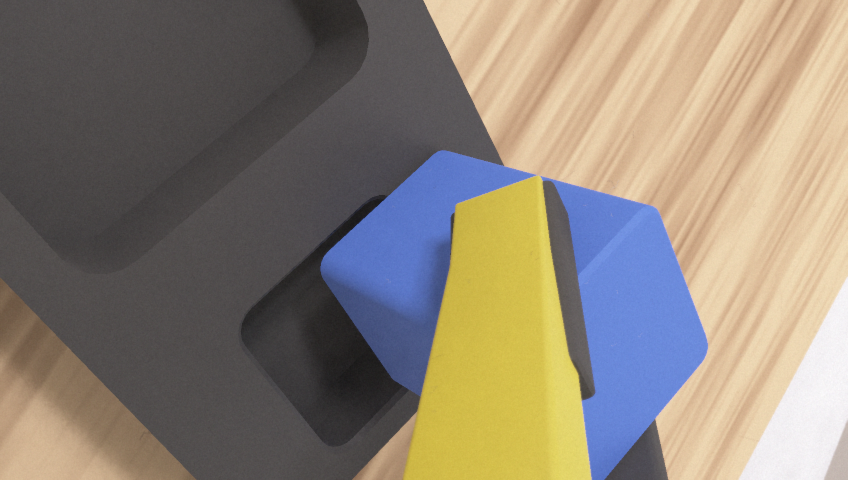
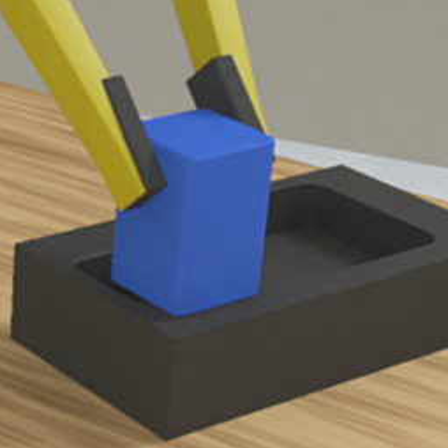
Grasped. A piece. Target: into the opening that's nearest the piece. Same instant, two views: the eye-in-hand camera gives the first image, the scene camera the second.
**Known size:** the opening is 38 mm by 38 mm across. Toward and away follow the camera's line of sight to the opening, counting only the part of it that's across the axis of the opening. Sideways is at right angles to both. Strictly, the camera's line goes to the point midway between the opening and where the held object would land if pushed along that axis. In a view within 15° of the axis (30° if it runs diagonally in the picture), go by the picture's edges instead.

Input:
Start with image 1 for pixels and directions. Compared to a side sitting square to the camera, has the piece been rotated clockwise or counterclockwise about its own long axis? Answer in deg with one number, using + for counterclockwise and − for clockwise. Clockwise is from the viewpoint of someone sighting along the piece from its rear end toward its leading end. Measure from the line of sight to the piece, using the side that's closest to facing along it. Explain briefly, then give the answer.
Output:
Across its leading end, its midline runs from [359, 325] to [476, 212]
Square to the camera, that would run from [385, 345] to [453, 189]
So it's rolled about 28° clockwise
So: -28
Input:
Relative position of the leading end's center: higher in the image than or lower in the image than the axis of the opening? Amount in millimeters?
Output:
Higher, 15.4 mm
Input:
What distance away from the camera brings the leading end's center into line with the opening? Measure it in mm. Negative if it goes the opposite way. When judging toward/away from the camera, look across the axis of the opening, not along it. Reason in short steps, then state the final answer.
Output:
Image 1: leading end at [419, 267], opening at [360, 327]
Image 2: leading end at [183, 287], opening at [149, 269]
Let g be the gap along the axis, d the offset away from image 1's camera, and s the offset downward in image 1
s ≈ -15.4 mm
In image 1 it looks 4.2 mm out along the axis: 0.63 g + 0.78 d + 0.05 s = 4.2
In image 2 it looks -4.7 mm out along the axis: 0.92 g - 0.36 d + 0.16 s = -4.7
Solving: g = 0.0 mm, d = 6.3 mm
So: -6.3
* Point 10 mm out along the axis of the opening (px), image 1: [390, 344]
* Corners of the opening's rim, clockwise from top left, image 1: [232, 329], [385, 189], [466, 325], [337, 458]
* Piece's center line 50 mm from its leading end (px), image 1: [611, 351]
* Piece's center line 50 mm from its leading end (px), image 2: [197, 137]
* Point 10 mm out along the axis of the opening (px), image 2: [151, 241]
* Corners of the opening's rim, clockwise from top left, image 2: [67, 261], [157, 238], [231, 278], [140, 303]
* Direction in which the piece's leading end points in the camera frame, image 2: [-0.02, 0.87, 0.48]
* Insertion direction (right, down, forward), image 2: [-0.02, 0.87, 0.48]
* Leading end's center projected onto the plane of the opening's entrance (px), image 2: [183, 287]
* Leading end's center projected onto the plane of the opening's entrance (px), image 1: [419, 267]
